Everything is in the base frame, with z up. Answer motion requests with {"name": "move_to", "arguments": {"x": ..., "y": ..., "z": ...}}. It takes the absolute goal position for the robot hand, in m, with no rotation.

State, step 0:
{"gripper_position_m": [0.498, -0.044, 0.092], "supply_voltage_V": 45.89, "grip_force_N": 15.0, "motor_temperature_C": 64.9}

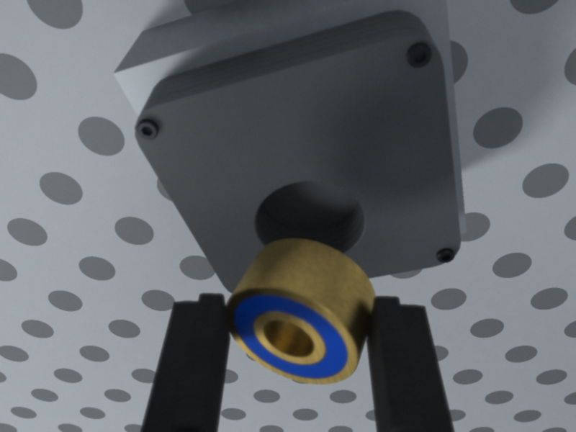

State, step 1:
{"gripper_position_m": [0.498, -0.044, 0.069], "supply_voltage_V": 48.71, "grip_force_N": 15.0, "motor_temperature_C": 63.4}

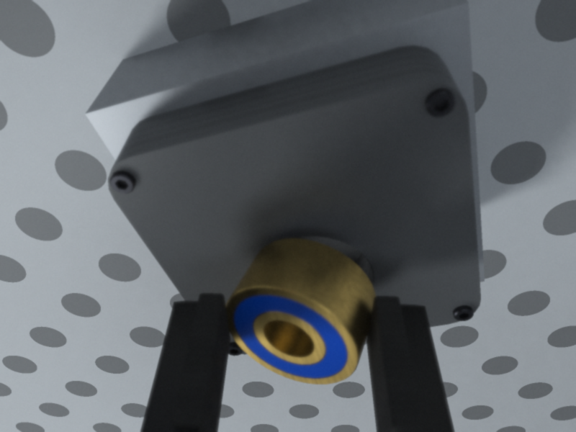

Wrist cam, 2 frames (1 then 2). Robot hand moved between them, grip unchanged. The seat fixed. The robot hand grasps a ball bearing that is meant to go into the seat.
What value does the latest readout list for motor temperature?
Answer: 63.4 C
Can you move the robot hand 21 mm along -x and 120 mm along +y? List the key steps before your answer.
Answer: Now at [0.498, -0.044, 0.069]
Move by [-0.021, 0.120, 0.000]
x: 0.498 - 0.021 = 0.477
y: -0.044 + 0.120 = 0.076
z: 0.069 + 0.000 = 0.069
=> {"name": "move_to", "arguments": {"x": 0.477, "y": 0.076, "z": 0.069}}
